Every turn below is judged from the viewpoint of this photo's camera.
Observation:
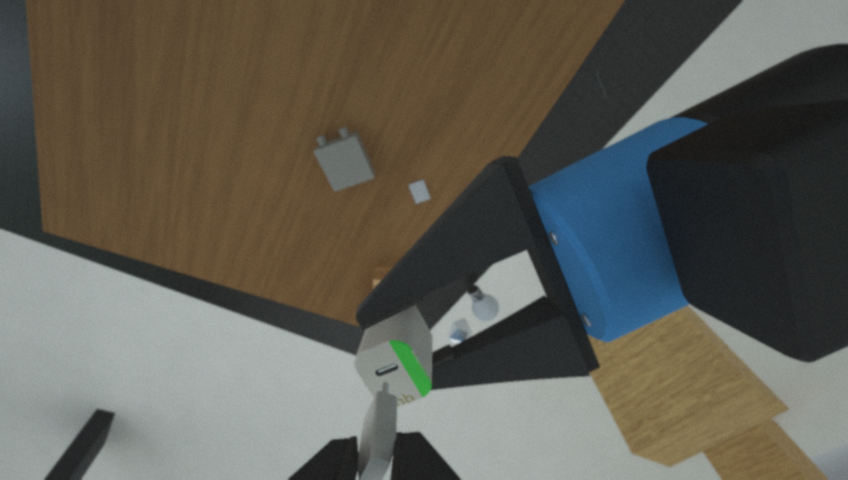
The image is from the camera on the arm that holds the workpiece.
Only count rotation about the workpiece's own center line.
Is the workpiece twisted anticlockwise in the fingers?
no

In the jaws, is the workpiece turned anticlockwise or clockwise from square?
clockwise

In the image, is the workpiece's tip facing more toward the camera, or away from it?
away
